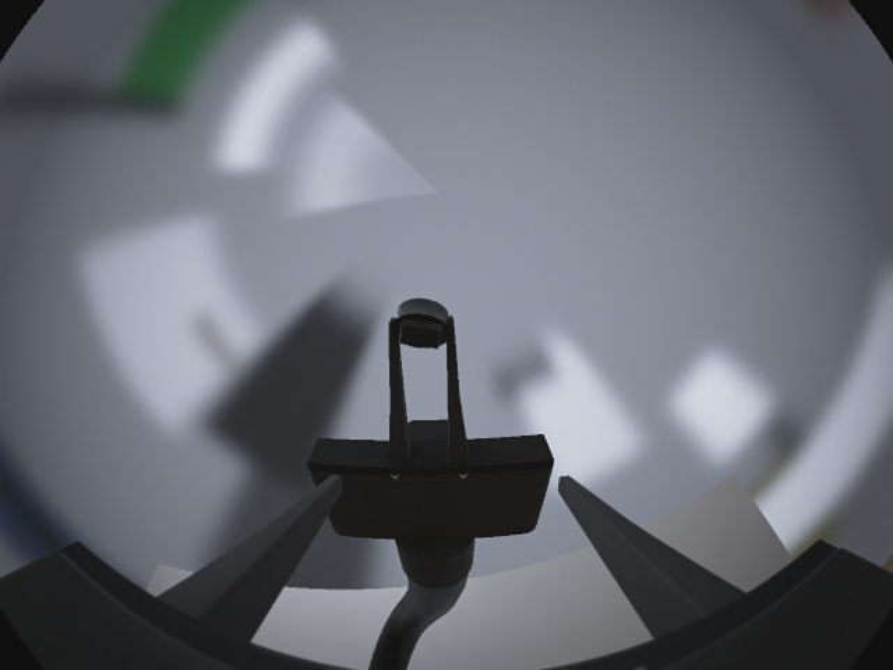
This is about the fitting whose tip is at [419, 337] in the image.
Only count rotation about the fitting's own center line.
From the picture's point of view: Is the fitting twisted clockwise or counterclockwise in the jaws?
clockwise
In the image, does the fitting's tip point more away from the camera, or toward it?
toward
